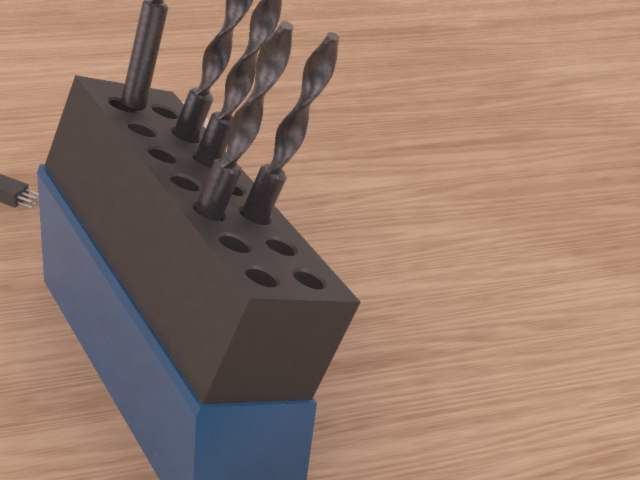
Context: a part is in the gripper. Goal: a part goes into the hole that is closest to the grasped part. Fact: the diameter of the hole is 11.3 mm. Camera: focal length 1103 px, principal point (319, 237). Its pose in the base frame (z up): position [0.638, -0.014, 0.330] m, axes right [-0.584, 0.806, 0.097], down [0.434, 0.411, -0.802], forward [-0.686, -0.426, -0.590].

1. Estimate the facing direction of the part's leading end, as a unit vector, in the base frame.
[0.31, 0.00, -0.95]
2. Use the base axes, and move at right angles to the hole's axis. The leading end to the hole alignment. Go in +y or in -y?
-y
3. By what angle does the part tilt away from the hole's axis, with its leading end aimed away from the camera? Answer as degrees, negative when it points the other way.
-4.2
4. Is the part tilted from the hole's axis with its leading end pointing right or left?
right
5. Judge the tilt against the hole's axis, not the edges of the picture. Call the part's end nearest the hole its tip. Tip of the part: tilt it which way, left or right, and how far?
7.3° to the left
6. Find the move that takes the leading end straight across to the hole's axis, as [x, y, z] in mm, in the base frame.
[2.0, -3.5, 1.2]
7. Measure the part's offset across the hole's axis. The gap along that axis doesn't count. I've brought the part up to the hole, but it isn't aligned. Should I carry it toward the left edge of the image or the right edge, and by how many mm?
The left edge, 4.2 mm
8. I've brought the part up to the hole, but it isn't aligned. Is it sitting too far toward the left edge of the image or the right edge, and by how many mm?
The right edge, 4.2 mm
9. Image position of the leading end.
(132, 107)
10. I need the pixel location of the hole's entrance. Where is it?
(122, 104)
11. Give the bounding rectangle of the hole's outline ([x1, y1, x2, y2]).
[109, 97, 135, 111]
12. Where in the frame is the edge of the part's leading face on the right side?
(142, 109)
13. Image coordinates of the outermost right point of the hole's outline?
(135, 109)
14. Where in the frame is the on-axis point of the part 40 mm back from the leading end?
(153, 11)
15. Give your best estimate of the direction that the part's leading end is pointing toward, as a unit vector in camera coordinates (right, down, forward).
[-0.27, 0.90, 0.35]
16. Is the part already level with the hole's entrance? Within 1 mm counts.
yes
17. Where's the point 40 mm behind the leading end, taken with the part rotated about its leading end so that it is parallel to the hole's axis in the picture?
(165, 17)
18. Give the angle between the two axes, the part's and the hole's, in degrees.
8.4°
